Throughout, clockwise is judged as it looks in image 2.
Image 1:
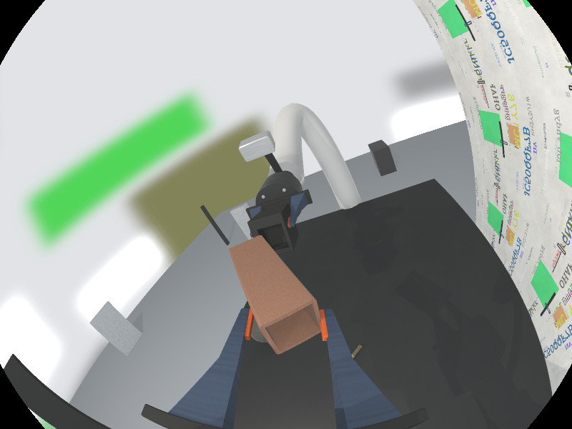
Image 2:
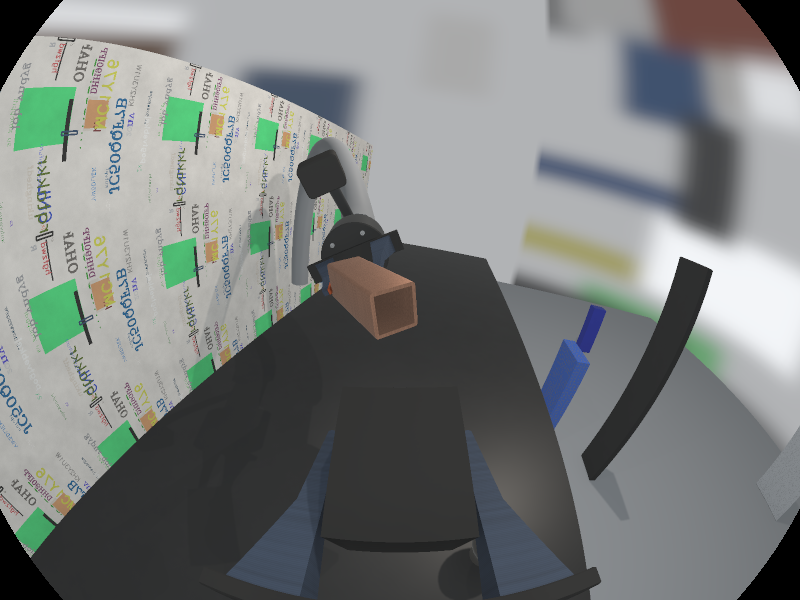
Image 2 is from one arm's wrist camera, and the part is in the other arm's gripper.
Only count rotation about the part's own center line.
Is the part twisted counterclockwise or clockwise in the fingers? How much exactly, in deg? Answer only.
17° clockwise

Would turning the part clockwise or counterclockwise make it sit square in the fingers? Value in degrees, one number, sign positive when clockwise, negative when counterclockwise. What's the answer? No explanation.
-17
